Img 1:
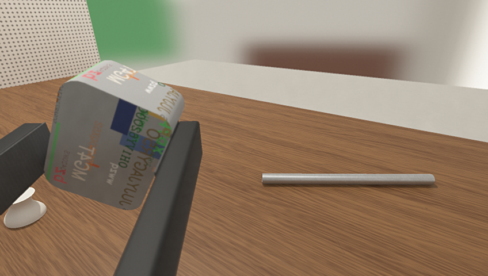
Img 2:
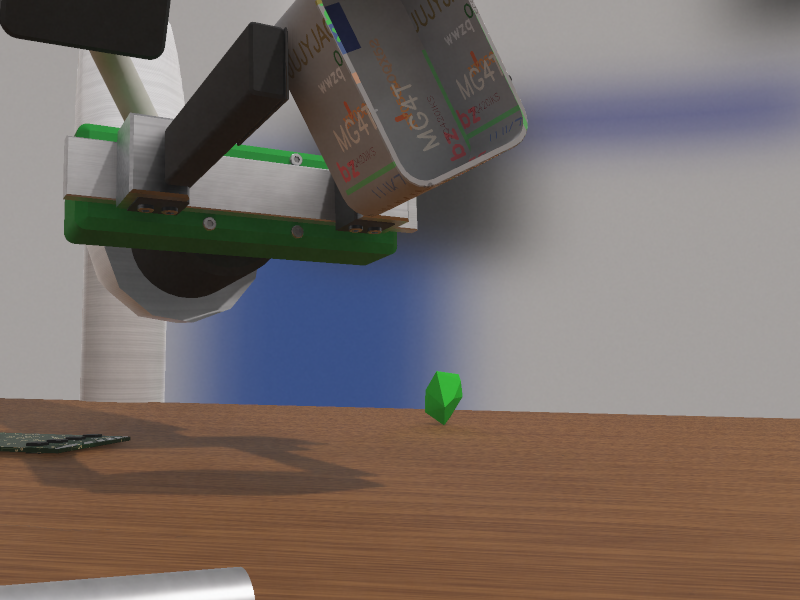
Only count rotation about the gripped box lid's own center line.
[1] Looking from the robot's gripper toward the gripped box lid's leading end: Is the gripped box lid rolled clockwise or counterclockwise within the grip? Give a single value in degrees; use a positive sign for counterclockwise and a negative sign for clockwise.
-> -28.2
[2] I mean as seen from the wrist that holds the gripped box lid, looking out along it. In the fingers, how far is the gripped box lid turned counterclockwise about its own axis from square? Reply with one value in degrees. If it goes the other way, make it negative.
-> -28.2
